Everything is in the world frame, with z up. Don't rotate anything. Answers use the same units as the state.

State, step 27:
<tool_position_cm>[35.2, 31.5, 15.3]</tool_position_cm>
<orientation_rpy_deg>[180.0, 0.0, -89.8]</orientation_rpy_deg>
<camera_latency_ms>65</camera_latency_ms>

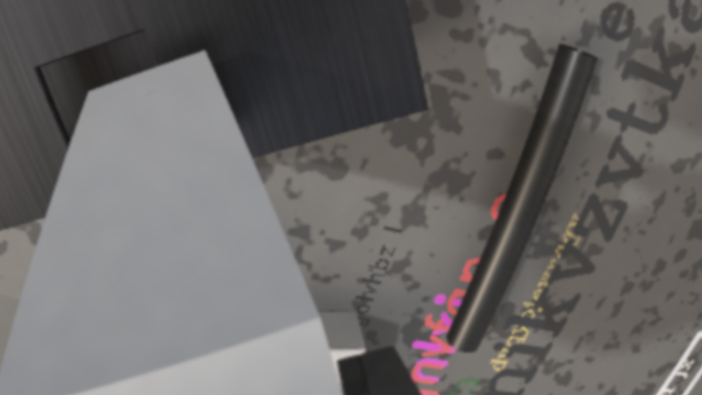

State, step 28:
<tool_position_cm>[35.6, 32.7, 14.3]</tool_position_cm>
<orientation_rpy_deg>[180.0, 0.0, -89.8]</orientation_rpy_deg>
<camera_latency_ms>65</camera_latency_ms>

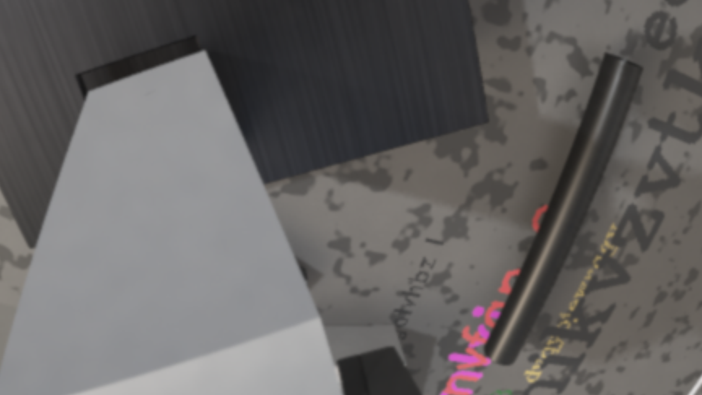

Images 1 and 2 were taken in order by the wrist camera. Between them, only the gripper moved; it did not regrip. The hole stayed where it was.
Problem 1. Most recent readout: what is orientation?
[180.0, 0.0, -89.8]
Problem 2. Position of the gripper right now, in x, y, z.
[35.6, 32.7, 14.3]
